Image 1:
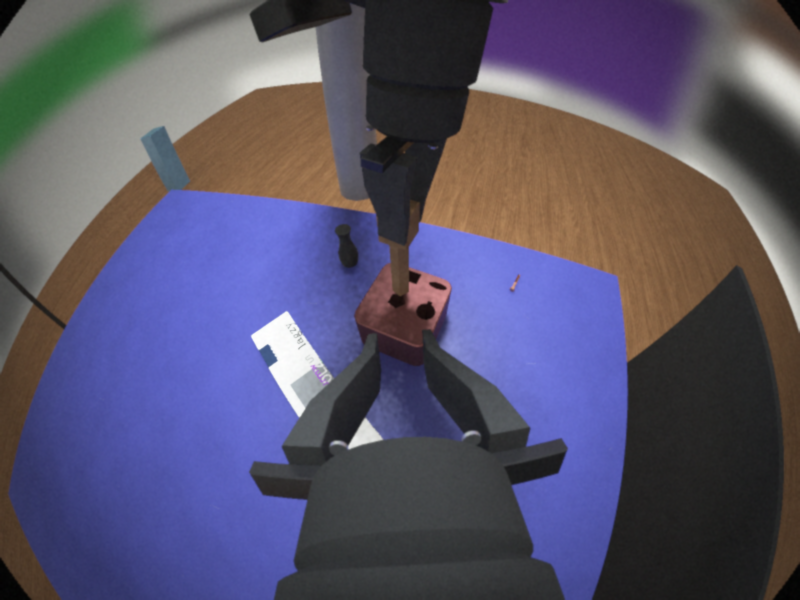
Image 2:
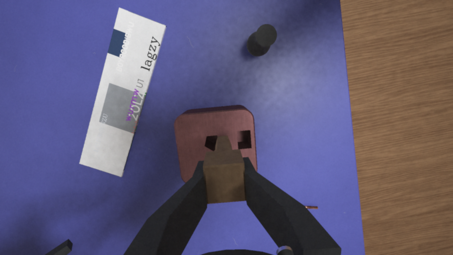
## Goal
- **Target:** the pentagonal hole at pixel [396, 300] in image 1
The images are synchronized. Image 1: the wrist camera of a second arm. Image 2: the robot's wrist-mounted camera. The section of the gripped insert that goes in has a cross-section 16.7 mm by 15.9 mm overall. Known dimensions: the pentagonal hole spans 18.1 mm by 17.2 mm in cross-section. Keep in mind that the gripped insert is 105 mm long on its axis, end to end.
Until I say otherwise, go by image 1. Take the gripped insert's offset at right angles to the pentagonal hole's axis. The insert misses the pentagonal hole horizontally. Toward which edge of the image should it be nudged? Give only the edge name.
left
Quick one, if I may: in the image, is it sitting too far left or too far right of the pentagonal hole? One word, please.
right
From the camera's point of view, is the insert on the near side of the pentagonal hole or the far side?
The far side.
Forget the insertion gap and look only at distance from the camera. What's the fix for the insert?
Move it toward the camera.
